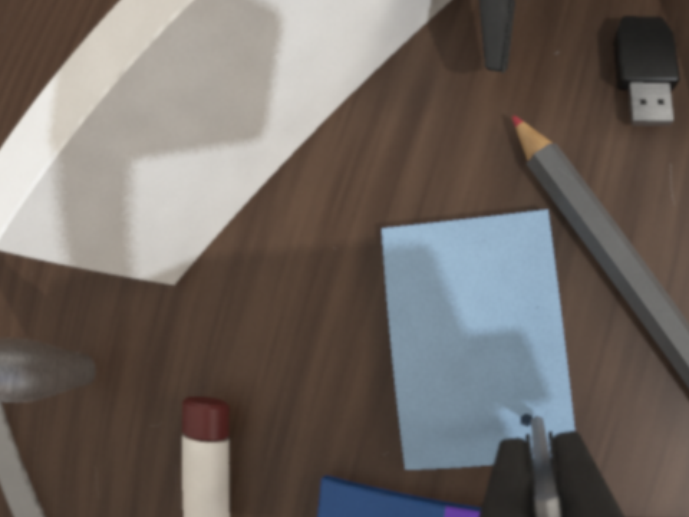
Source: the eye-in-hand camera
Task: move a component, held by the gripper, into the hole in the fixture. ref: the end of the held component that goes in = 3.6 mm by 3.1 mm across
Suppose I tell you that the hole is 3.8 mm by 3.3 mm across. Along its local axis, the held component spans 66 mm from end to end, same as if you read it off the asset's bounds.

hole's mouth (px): (526, 420)
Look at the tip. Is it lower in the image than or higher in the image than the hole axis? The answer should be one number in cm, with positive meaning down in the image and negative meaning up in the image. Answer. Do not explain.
-0.02
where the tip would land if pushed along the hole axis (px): (537, 419)
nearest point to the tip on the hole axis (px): (526, 422)
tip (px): (537, 421)
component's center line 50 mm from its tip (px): (544, 478)
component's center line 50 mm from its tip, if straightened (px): (543, 475)
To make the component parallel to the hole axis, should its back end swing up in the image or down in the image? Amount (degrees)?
up, 1°
